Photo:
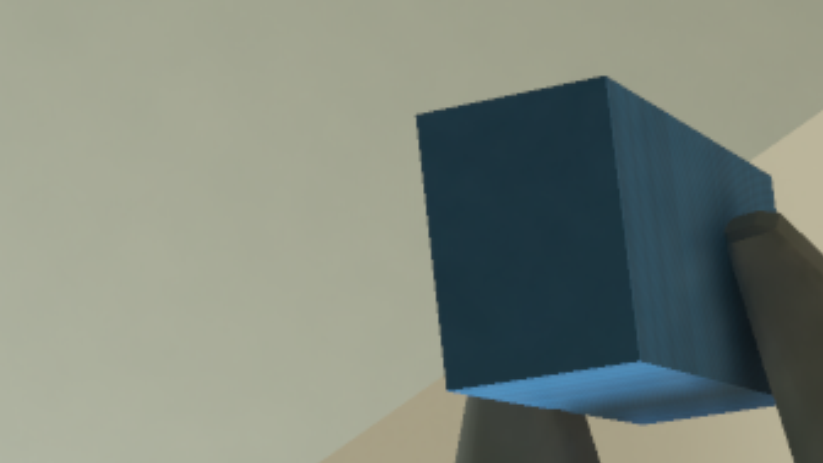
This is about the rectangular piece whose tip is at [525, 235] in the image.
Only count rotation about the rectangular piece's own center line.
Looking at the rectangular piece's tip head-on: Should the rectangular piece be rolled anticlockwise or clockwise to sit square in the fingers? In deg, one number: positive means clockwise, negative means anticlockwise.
-8

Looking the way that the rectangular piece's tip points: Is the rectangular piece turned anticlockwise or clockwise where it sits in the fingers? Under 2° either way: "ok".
anticlockwise
